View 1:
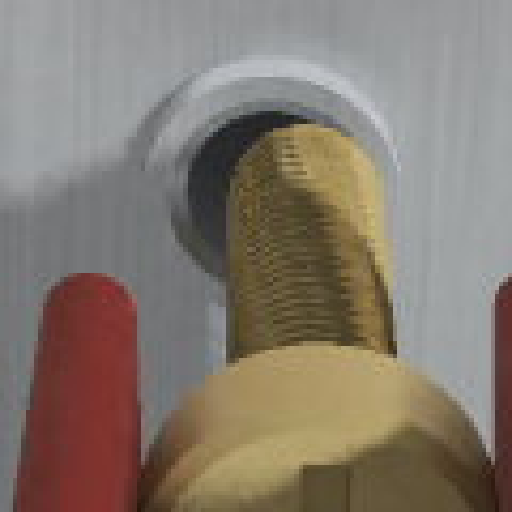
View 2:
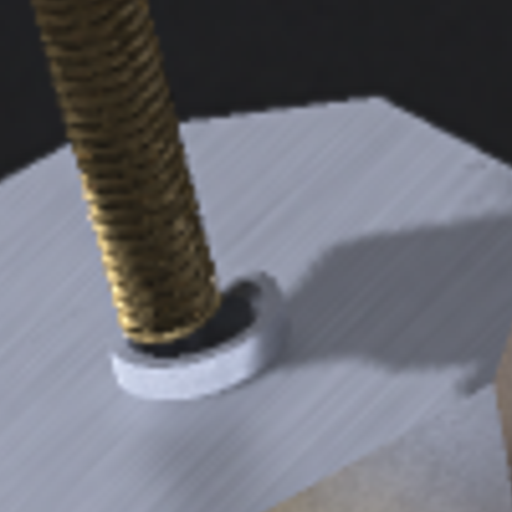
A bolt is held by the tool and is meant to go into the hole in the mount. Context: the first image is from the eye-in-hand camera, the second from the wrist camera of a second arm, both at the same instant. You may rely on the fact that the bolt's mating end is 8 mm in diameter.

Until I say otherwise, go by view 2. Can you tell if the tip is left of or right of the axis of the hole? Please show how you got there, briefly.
Tip at (171, 314), hole at (193, 316)
Gap along the axis ≈ 0.2 mm
Pushed straight in, it lands at (172, 316)
Its miss has a component of 20.9 px left
Scale that way ≈ 13.59 px/mm
Offset = 20.9 / 13.59 = 1.5 mm
So: left
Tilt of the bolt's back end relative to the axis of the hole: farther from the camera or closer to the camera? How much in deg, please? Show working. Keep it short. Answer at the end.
If it were straight, the bolt would be seen about 61° from end-on
It's seen about 60° from end-on
Its back end leans 61 - 60 = 1° closer to the camera, so its tip points farther from the camera
So: 1 deg closer
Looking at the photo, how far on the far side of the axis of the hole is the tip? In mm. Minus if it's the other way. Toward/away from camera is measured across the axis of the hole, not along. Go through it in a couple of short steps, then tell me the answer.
View 2: tip at (171, 314), hole at (193, 316)
View 1: tip at (304, 193), hole at (271, 198)
Let g be the gap along the axis, d the offset away from view 2's camera, and s the offset to the right in view 2
s ≈ -1.5 mm
In view 2 it looks 0.6 mm out along the axis: 0.87 g + 0.49 d = 0.6
In view 1 it looks 1.7 mm across the axis (right is positive): 0.67 d - 0.75 s = 1.7
Solving: g = 0.2 mm, d = 0.9 mm
So: 0.9
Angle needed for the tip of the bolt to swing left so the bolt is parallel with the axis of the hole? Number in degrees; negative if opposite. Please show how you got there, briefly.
Tip at (171, 314)
20 mm back along its center line: (107, 71)
If it were straight, that would be at (111, 69)
The difference has a component of 4.3 px left
At about 14.29 px/mm, that's 4.3 / 14.29 = 0.3 mm
Its back end leans asin(0.3 / 20) = 1° that way, so its tip points right
So: 1
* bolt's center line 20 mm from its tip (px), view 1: (310, 345)
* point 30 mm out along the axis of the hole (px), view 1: (268, 446)
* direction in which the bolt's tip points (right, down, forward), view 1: [-0.02, -0.43, 0.90]
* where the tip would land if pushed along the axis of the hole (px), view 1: (304, 192)
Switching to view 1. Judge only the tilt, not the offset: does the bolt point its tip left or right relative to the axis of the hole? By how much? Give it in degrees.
1 deg left
